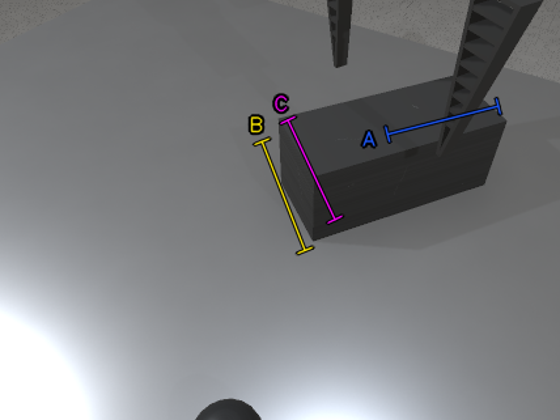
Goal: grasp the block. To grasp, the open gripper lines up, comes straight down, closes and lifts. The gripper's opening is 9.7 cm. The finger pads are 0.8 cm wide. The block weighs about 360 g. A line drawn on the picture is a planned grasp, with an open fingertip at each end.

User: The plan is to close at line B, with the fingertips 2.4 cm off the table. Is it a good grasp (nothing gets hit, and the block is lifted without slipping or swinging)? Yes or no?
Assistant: No
